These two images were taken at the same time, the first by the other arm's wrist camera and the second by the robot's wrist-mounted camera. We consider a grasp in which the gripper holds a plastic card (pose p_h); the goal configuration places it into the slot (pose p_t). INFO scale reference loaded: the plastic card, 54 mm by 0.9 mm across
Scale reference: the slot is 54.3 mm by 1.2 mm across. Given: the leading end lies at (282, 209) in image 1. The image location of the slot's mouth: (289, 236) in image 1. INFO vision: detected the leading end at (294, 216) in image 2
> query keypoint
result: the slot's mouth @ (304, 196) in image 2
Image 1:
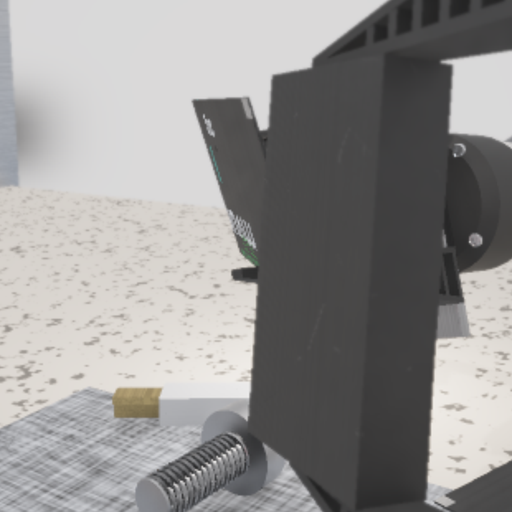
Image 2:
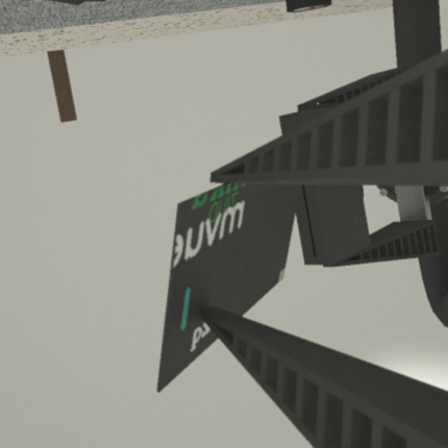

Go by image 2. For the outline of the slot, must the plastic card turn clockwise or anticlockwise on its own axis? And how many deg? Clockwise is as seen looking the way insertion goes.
23° anticlockwise
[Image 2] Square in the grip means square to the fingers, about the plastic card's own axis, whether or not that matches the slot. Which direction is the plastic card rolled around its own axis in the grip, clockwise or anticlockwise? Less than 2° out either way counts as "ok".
clockwise
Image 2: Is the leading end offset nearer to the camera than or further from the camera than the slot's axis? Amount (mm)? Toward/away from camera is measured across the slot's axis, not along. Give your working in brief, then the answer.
Leading end at (294, 216), slot at (304, 196)
Gap along the axis ≈ 25.4 mm
Pushed straight in, it lands at (328, 204)
Its miss has a component of 19.7 px nearer to the camera
Scale that way ≈ 1.95 px/mm
Offset = 19.7 / 1.95 = 10.1 mm
Answer: 10.1 mm nearer
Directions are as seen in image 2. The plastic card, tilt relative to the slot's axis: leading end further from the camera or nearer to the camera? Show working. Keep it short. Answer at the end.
If it were straight, the plastic card would be seen about 37° from end-on
It's seen about 27° from end-on
Its tail end leans 37 - 27 = 10° nearer to the camera, so its leading end points further from the camera
Answer: further
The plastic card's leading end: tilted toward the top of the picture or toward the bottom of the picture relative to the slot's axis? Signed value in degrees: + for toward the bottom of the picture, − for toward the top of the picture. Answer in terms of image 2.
-6
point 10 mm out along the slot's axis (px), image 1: (267, 231)
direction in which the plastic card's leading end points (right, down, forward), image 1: [0.25, 0.06, -0.97]
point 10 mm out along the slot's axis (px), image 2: (291, 200)
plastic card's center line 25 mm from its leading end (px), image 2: (267, 234)
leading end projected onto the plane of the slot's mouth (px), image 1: (339, 217)
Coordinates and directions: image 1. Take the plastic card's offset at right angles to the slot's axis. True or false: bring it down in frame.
True
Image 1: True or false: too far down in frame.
False
